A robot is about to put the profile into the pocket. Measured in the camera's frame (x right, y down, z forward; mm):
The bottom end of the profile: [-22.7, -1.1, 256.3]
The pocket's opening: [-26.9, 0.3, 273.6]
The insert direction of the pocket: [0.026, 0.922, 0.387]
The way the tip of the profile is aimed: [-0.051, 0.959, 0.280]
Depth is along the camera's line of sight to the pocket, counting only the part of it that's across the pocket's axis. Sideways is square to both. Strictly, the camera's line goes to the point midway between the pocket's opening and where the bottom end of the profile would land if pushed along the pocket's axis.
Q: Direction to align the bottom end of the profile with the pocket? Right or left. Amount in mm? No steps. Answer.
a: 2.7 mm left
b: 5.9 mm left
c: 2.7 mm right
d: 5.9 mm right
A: a

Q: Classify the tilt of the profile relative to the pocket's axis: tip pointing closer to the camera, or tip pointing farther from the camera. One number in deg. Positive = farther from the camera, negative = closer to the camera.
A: -6

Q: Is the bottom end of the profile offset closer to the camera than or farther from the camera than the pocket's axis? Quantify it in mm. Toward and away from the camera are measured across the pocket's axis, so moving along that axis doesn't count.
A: 15.8 mm closer

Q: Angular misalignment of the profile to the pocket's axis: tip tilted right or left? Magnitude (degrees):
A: 5 degrees left
